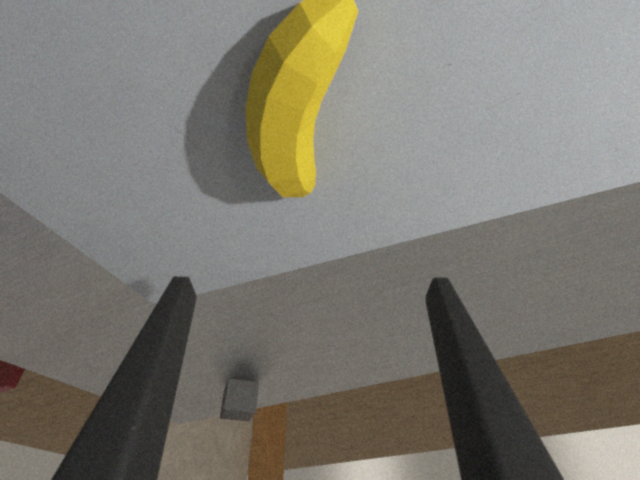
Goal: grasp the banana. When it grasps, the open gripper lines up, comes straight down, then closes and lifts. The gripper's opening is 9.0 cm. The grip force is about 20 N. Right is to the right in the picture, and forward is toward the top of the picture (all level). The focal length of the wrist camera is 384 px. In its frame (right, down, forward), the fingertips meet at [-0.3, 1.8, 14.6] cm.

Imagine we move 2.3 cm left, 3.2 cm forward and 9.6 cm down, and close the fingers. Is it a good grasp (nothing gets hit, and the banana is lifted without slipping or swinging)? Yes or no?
Yes

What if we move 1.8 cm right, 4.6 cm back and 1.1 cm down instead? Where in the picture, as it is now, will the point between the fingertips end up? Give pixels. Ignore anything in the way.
[349, 320]

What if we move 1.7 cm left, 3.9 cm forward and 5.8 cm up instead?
[222, 412]

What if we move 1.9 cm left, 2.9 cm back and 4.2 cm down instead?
[274, 250]

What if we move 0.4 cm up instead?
[311, 295]
